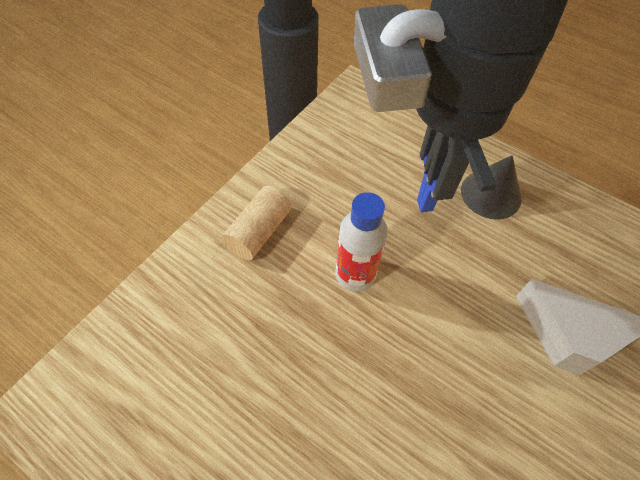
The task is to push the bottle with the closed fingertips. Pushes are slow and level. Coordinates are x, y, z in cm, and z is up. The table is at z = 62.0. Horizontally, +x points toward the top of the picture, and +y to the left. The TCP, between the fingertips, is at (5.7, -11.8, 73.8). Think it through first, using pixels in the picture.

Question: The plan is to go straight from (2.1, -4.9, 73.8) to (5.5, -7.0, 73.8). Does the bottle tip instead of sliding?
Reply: Center of mass: (360, 247)
Path: (347, 239) to (371, 205)
The push is 11.8 cm up, and the edge of the base is 2.2 cm past the center of mass.
Tipping takes table friction over about 0.2, and most tables have more.
Answer: Yes
